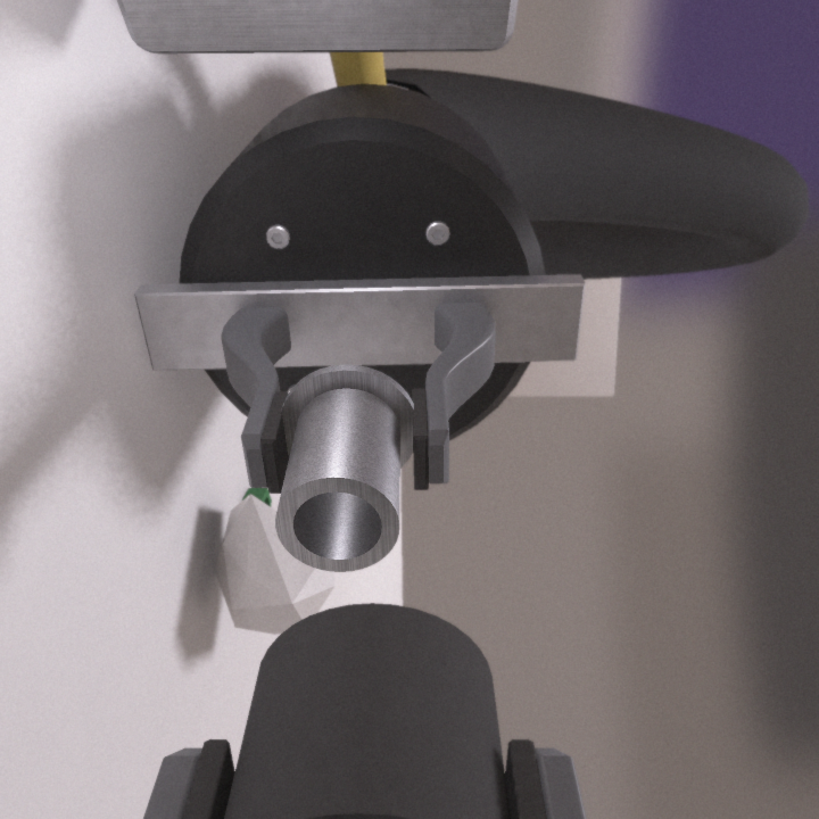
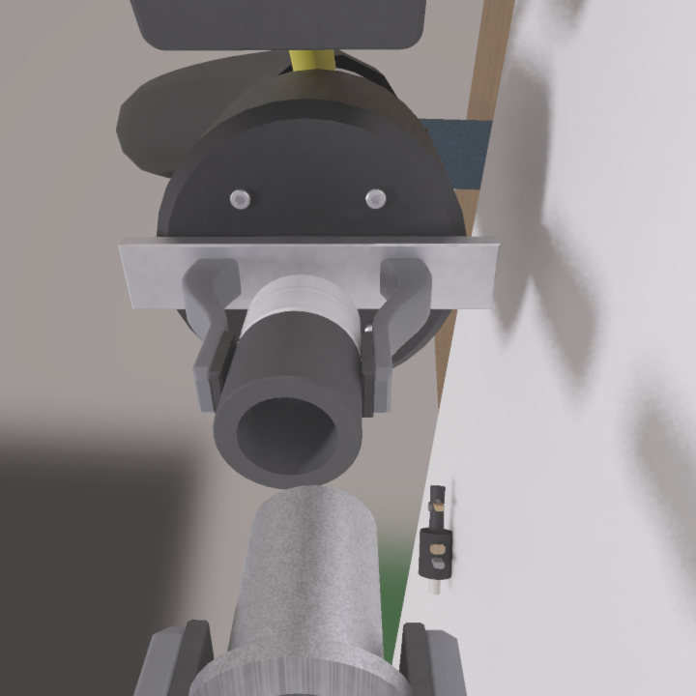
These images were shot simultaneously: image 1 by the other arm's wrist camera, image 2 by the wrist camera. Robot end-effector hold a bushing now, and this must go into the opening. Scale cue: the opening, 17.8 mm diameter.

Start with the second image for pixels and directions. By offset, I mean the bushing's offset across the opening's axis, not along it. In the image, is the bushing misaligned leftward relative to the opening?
No
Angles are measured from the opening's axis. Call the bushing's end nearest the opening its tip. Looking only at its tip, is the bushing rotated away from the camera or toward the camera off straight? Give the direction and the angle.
Away from the camera, 3°
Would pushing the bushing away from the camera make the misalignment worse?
No
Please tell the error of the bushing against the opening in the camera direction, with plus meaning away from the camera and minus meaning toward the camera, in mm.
-4.5 mm
